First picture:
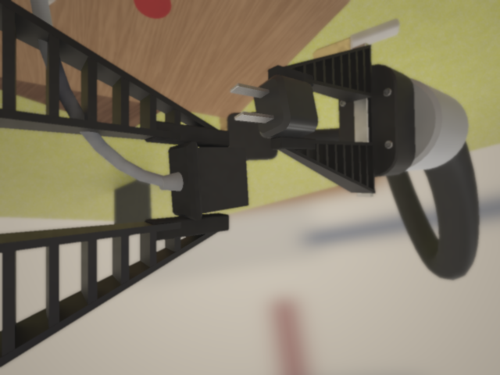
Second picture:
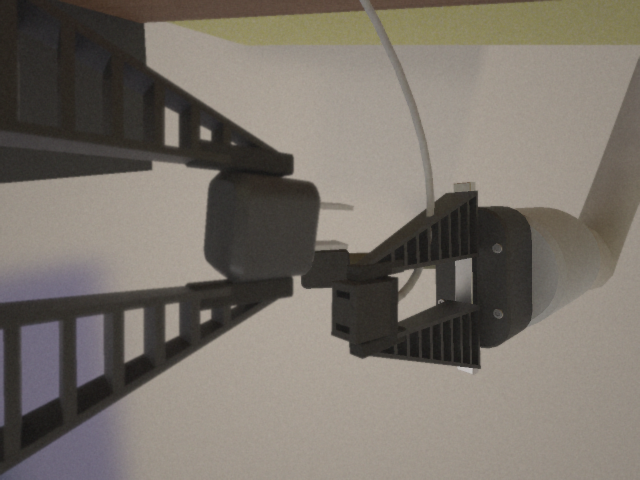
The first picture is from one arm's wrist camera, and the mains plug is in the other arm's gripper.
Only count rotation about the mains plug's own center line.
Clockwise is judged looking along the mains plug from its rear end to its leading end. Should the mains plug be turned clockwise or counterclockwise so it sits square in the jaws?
counterclockwise

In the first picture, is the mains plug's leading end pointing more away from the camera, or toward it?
toward

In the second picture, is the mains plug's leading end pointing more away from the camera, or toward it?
away

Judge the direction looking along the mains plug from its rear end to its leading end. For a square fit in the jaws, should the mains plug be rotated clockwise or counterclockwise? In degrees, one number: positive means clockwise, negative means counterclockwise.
-11

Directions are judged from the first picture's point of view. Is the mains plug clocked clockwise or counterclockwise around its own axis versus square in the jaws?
counterclockwise

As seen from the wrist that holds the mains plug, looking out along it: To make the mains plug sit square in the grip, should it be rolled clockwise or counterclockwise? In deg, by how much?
counterclockwise, 11°
